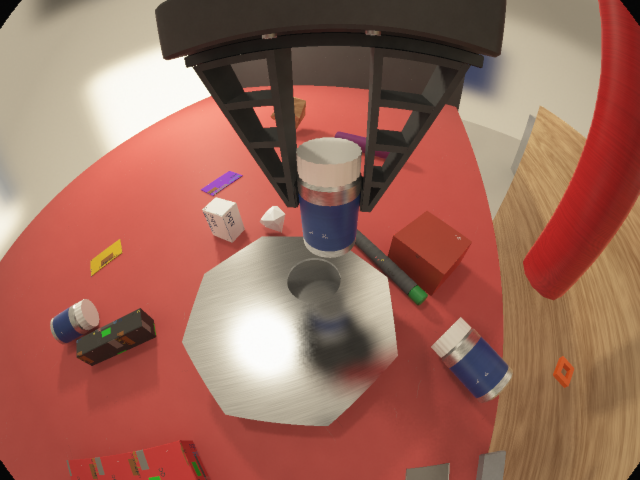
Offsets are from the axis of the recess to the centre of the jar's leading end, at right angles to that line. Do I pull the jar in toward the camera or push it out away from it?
Pull it in toward the camera, 2.4 mm.
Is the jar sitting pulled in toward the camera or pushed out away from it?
Pushed out away from the camera, 2.4 mm.
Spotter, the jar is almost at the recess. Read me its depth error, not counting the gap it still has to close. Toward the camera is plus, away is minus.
-2.4 mm
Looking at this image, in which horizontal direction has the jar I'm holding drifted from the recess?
To the right.
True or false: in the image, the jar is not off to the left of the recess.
True
